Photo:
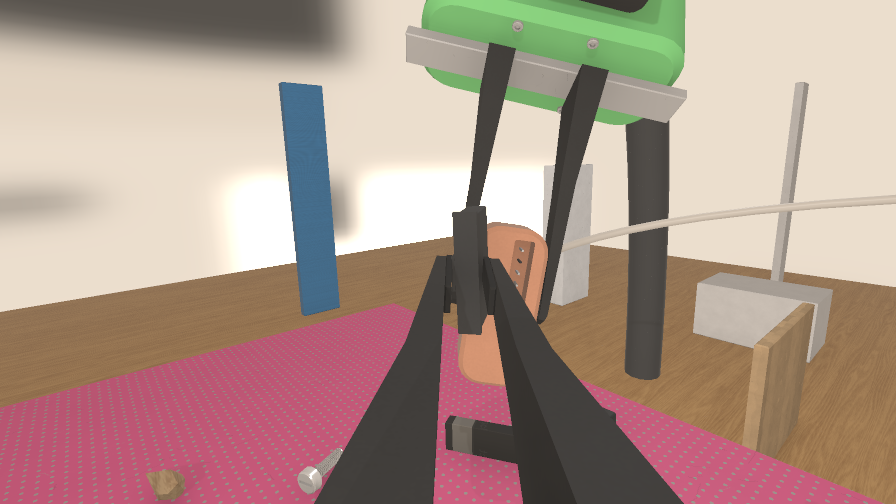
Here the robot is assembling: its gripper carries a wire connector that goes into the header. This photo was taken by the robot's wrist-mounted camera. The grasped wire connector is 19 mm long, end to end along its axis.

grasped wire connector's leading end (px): [478, 259]
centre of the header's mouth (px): [516, 292]
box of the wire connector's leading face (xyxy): [466, 205, 489, 310]
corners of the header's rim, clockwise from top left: [515, 239], [535, 242], [517, 343], [498, 340]
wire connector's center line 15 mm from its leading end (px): [469, 272]
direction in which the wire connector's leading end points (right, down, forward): [0.25, -0.24, 0.94]
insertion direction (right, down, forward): [0.00, -0.17, 0.99]
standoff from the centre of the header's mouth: 3.3 mm
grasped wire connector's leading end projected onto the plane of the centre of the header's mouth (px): [477, 257]
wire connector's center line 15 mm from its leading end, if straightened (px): [482, 268]

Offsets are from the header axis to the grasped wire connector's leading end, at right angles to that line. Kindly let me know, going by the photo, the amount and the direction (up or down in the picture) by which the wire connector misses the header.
Up, 12.4 mm

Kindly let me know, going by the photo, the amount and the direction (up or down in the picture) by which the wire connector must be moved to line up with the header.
Down, 12.4 mm

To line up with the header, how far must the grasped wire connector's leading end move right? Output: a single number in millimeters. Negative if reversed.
13.7

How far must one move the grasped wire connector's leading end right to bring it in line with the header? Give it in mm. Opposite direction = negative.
13.7

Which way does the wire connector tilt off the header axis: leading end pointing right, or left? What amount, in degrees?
right, 15 degrees

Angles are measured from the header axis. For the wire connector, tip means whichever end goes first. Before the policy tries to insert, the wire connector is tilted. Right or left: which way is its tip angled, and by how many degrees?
Right, 15 degrees

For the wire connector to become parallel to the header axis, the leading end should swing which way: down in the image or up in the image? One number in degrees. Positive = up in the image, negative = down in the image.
-4

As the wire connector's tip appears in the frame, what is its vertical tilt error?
Tip tilted up

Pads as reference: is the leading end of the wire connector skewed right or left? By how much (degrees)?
right, 14 degrees

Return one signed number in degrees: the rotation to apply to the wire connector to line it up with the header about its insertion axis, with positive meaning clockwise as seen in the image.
11

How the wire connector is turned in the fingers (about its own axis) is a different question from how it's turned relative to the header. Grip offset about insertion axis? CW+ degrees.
-6°

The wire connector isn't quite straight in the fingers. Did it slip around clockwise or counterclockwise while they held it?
It slipped around counterclockwise, 6 degrees.
